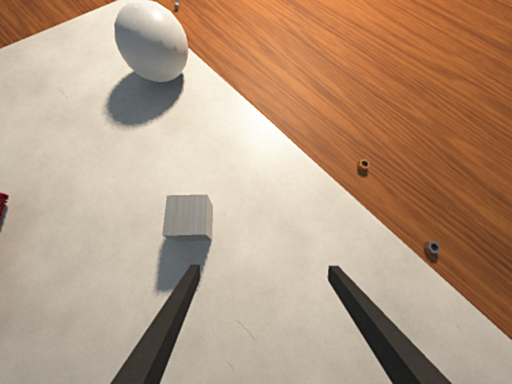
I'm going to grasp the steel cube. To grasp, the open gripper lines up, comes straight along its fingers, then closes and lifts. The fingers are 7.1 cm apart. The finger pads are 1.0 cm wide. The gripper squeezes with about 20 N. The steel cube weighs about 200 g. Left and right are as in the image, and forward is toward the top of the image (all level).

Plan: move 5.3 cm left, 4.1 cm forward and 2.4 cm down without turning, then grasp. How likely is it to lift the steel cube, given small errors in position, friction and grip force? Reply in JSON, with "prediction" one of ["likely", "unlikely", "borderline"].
{"prediction": "borderline"}

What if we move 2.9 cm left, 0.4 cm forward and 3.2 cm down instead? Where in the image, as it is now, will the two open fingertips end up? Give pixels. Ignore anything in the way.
(168, 264) and (269, 265)

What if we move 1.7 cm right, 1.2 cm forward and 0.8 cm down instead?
(233, 250) and (348, 250)

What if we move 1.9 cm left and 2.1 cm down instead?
(176, 271) and (286, 271)

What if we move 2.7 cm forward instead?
(205, 223) and (323, 224)

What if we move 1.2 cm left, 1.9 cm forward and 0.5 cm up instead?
(179, 235) and (305, 236)

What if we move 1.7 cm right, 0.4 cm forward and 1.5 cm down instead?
(232, 264) and (344, 264)

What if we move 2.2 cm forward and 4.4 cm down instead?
(214, 241) and (304, 242)
